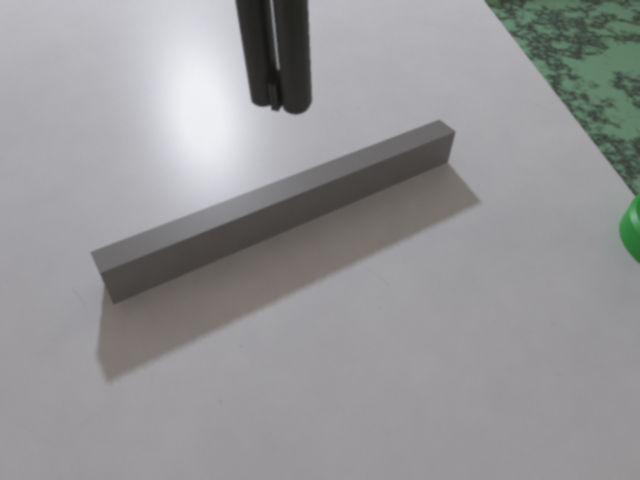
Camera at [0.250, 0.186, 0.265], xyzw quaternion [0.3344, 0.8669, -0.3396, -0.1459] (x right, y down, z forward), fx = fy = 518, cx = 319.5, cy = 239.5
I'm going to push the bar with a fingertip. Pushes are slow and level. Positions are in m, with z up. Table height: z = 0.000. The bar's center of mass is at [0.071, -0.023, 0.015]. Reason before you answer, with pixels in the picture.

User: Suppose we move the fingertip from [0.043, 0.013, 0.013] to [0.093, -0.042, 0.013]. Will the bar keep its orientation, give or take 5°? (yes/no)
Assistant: Center of mass: [297, 200]
Path: [359, 210] to [256, 202]
Looking along the push, its line passes 0.003 m left of the center of mass.
That leaves almost no lever to turn it.
Answer: yes
